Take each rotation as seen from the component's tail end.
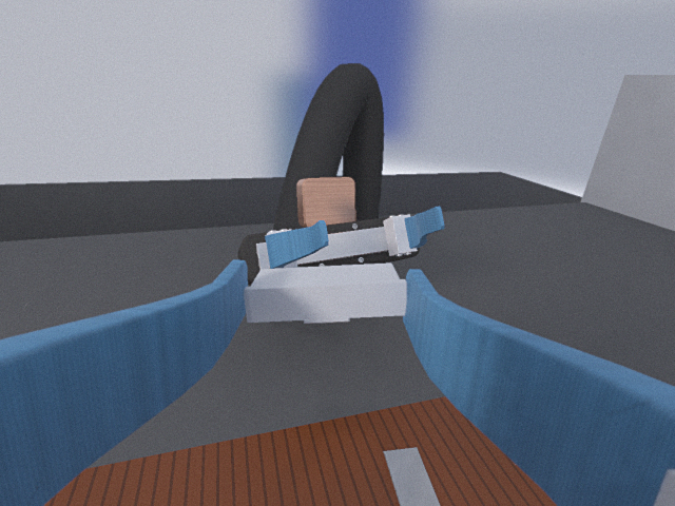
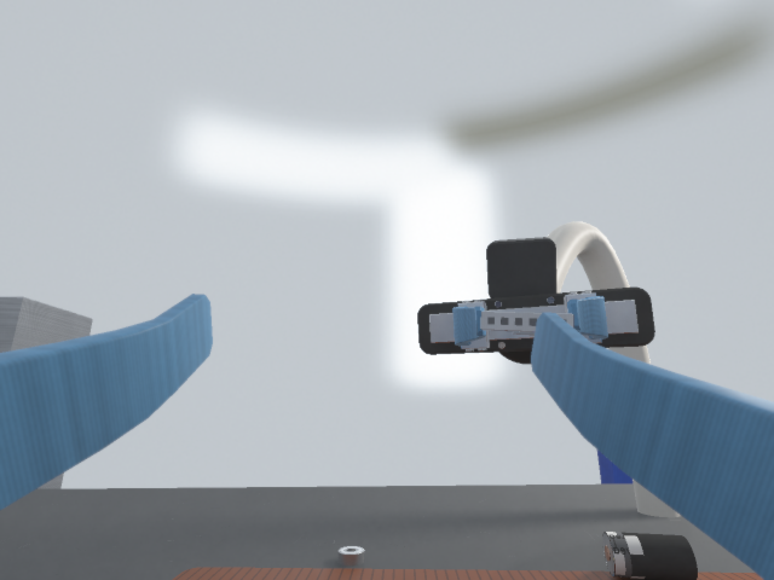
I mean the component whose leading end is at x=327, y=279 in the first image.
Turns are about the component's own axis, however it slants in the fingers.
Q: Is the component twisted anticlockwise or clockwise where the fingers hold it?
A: anticlockwise

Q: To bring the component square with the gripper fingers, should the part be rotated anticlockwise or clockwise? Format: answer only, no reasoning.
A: clockwise
